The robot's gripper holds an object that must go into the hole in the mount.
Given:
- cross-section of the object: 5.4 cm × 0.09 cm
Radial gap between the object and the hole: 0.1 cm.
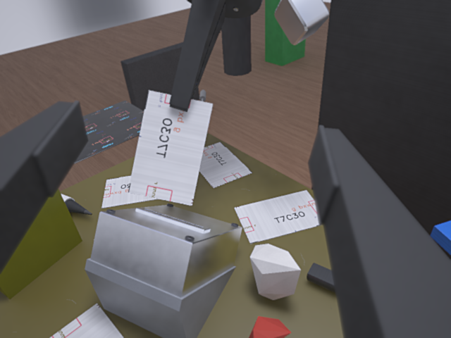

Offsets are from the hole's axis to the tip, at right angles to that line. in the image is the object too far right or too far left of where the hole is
too far left

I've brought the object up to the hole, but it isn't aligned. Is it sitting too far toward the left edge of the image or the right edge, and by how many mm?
The left edge, 12.7 mm

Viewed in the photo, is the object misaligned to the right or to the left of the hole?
Left

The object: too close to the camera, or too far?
Too far

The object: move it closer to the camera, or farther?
Closer

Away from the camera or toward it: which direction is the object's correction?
Toward the camera.
